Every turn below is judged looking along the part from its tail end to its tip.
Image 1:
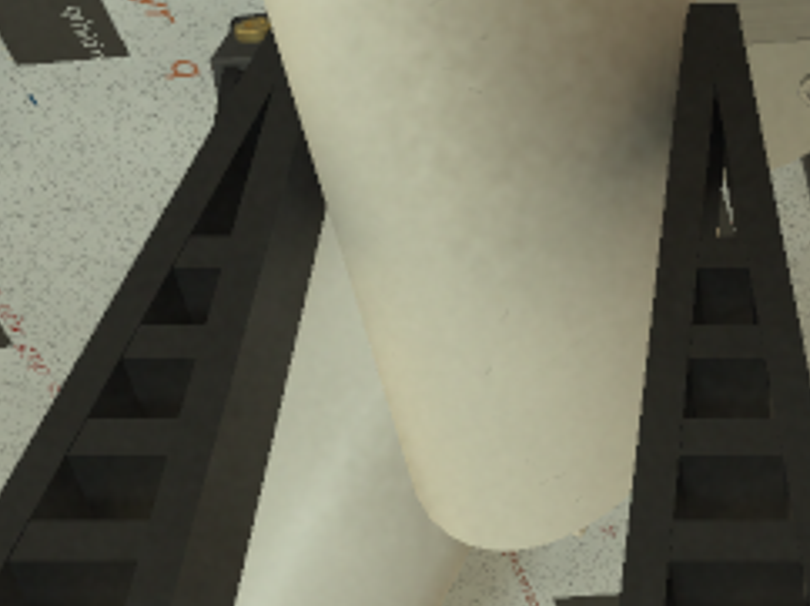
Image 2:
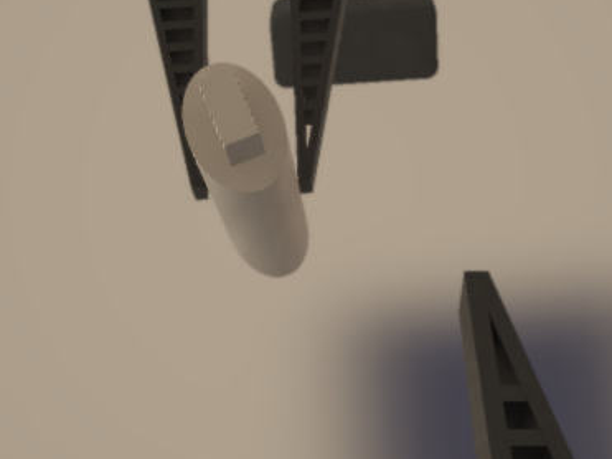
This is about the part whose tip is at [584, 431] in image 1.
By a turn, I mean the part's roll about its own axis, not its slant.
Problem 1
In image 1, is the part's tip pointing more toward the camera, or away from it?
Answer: away
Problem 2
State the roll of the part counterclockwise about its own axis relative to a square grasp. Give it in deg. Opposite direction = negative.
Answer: -19.7
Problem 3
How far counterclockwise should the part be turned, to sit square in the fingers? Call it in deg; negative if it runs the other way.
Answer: +19.7
